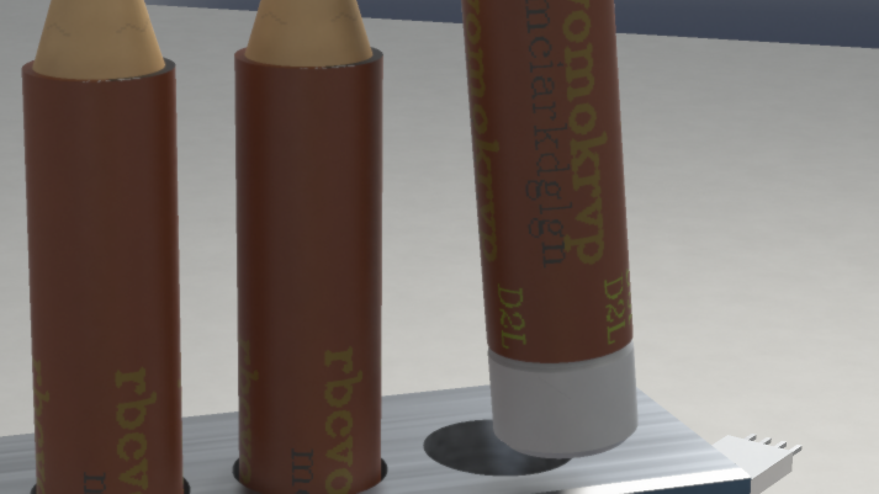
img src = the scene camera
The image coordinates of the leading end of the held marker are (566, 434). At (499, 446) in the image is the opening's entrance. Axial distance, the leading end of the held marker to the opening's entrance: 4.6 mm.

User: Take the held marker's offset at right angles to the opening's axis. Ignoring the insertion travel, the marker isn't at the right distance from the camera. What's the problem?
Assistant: It's too close to the camera.

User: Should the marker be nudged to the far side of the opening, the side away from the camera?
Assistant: Yes

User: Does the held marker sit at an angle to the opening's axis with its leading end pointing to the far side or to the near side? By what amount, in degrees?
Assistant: far side, 1 deg

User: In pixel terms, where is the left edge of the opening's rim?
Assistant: (423, 443)

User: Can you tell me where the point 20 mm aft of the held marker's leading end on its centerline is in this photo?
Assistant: (553, 245)

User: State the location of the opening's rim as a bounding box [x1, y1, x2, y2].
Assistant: [423, 419, 575, 476]

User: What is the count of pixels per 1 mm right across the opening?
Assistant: 9.5

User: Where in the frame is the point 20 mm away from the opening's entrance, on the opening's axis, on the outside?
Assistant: (502, 265)

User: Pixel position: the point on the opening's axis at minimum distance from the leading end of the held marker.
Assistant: (499, 406)

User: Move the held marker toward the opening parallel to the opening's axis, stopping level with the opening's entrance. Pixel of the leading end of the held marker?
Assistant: (565, 476)
